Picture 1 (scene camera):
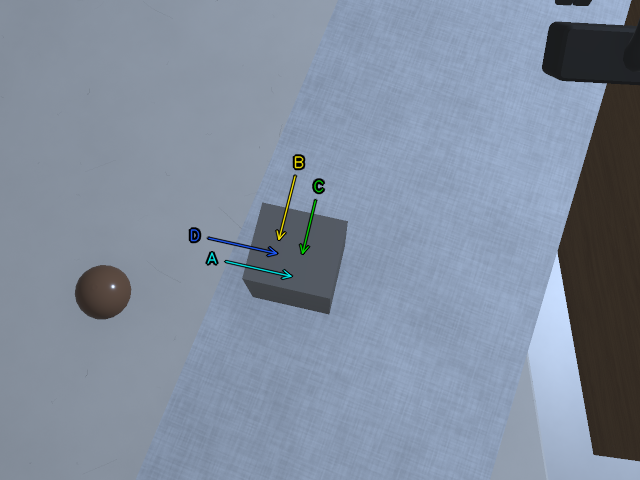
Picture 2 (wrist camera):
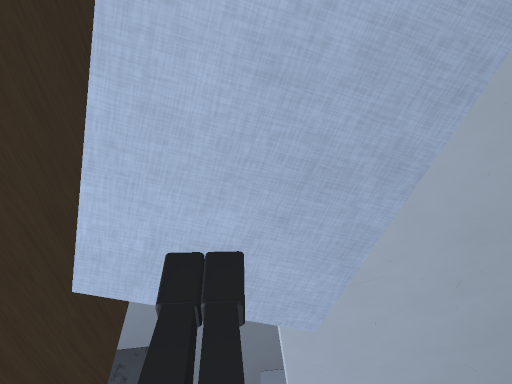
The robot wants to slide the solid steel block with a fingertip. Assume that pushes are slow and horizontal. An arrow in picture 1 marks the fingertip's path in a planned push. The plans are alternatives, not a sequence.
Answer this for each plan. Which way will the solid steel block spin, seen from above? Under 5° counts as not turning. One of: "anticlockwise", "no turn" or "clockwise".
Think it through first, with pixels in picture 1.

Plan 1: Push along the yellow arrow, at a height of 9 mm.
Center of mass: (297, 261)
Path: (295, 175) to (278, 239)
Looking along the push, its line passes 21 mm right of the center of mass.
Pushing on the right turns it counterclockwise.
Answer: anticlockwise

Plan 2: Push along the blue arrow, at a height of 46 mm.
Center of mass: (297, 261)
Path: (208, 238) to (276, 253)
The line of the push goes through the center of mass.
That leaves almost no lever to turn it.
Answer: no turn
